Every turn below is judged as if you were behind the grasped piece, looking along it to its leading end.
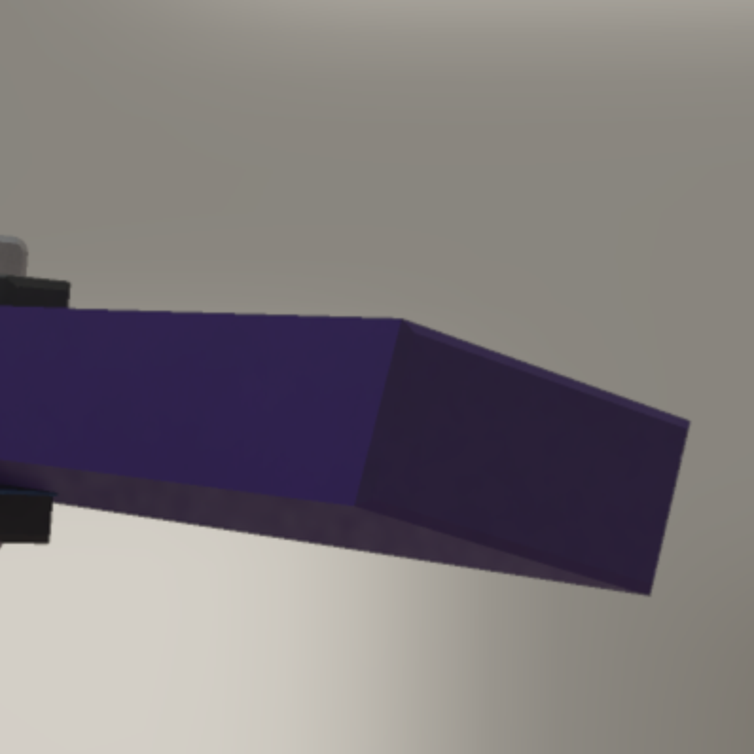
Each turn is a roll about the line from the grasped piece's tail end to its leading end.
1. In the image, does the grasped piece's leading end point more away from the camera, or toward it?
toward
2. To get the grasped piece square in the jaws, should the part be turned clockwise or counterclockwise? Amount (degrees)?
12 degrees clockwise
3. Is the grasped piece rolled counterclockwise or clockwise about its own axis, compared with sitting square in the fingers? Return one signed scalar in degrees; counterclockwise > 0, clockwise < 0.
+12
